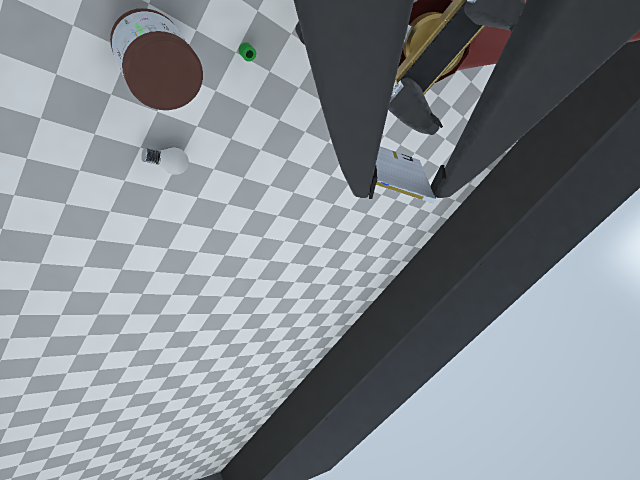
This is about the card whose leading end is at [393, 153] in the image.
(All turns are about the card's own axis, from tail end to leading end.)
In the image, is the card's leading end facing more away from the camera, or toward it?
Away
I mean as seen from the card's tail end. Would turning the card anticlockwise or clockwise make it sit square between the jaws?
Anticlockwise
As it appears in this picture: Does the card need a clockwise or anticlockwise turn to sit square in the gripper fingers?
Anticlockwise
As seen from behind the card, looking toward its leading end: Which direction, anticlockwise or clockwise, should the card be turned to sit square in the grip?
Anticlockwise
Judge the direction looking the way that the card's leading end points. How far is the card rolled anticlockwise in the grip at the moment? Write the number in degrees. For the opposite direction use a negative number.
-20
